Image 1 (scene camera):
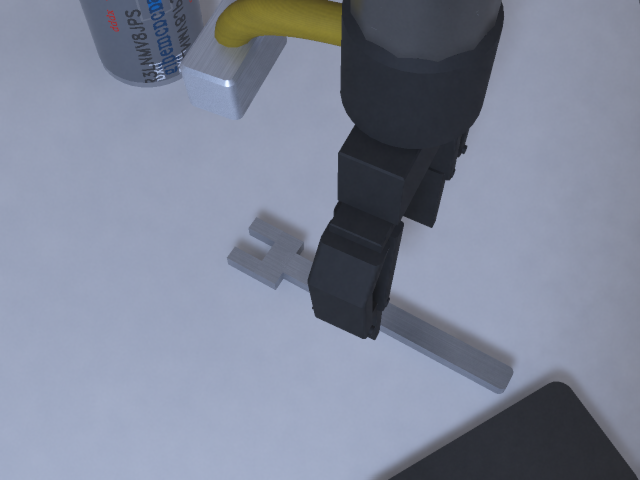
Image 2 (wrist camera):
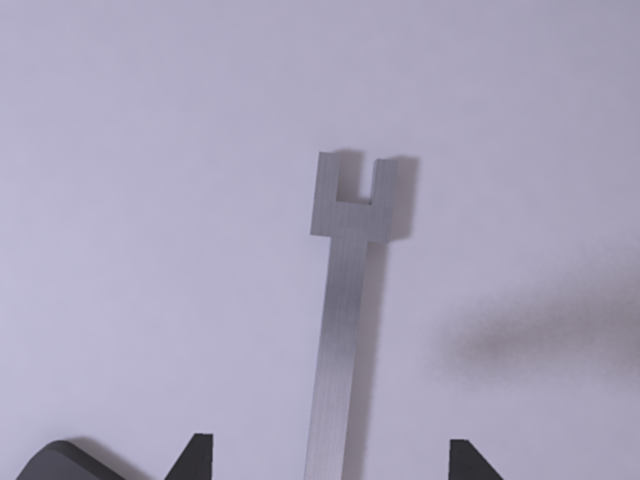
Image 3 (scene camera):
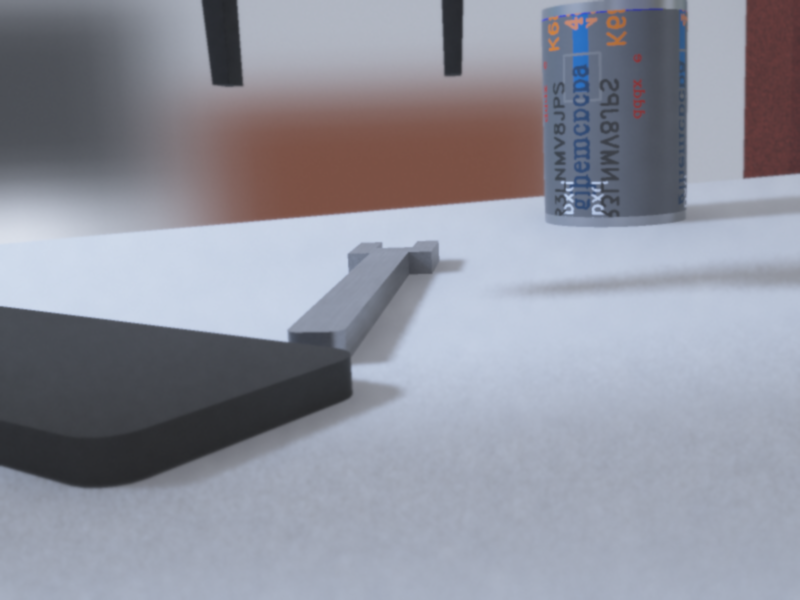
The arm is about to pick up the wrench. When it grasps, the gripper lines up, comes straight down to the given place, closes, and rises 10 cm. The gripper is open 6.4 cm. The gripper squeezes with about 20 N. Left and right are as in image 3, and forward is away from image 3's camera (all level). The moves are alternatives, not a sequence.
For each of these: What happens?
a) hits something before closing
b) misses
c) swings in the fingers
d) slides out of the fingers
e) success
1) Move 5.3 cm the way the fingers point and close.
b
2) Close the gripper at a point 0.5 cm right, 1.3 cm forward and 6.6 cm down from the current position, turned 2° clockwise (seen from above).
e
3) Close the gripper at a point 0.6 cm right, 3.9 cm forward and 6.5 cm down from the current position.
e
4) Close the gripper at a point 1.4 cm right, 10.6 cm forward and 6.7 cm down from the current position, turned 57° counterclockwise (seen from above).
a
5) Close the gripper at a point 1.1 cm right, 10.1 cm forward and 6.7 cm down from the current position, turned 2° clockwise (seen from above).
e
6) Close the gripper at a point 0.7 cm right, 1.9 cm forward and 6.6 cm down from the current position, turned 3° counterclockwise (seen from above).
e
